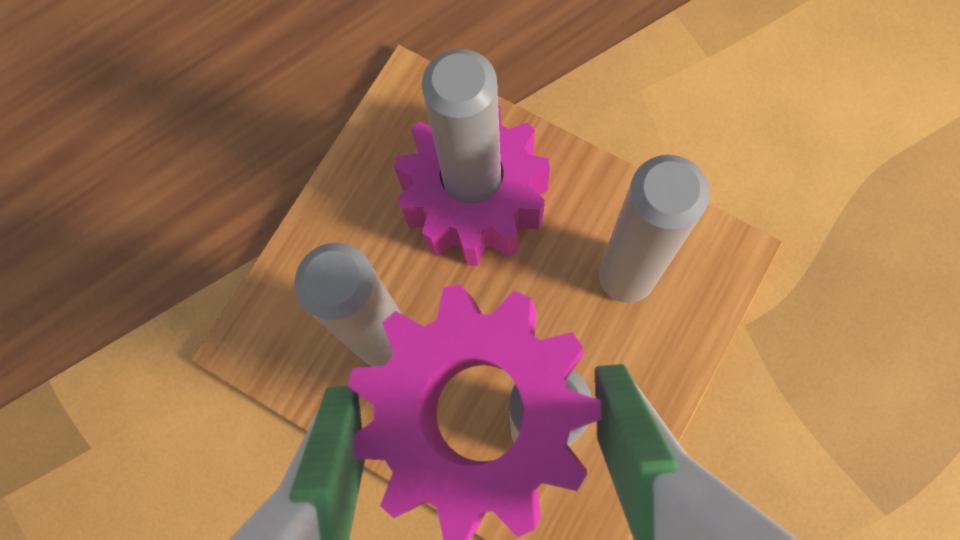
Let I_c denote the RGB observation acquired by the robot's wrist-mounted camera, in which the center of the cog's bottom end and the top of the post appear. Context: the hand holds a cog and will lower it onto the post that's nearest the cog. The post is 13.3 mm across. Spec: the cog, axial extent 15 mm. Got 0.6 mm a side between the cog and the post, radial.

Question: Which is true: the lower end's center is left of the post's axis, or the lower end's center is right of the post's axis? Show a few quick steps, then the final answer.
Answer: Lower end at [483, 412], post at [551, 403]
Gap along the axis ≈ 3.4 mm
Pushed straight on, it lands at [484, 414]
Its miss has a component of 67.6 px left
Scale that way ≈ 6.39 px/mm
Offset = 67.6 / 6.39 = 10.6 mm
=> Left

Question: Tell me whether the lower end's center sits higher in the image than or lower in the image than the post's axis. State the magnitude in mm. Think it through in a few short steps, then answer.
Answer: Lower end at [483, 412], post at [551, 403]
Gap along the axis ≈ 3.4 mm
Pushed straight on, it lands at [484, 414]
Its miss has a component of 10.9 px down in the image
Scale that way ≈ 6.43 px/mm
Offset = 10.9 / 6.43 = 1.7 mm
=> 1.7 mm lower

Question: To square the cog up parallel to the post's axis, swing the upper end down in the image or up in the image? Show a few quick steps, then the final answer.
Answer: Lower end at [483, 412]
10 mm back along its center line: [475, 412]
If it were straight, that would be at [480, 406]
The difference has a component of 5.5 px down in the image
At about 7.11 px/mm, that's 5.5 / 7.11 = 0.8 mm
Its upper end leans asin(0.8 / 10) = 5° that way, so its lower end points up in the image
=> Up

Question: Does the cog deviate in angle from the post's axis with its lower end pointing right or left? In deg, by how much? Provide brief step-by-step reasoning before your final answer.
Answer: Lower end at [483, 412]
10 mm back along its center line: [475, 412]
If it were straight, that would be at [480, 406]
The difference has a component of 5.7 px left
At about 7.05 px/mm, that's 5.7 / 7.05 = 0.8 mm
Its upper end leans asin(0.8 / 10) = 5° that way, so its lower end points right
=> 5° right

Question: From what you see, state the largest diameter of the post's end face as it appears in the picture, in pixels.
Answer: 60

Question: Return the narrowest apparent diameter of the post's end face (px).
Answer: 58

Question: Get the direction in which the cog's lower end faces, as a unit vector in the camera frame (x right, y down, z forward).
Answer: [0.12, 0.17, 0.98]

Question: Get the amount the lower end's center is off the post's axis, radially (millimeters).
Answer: 10.7
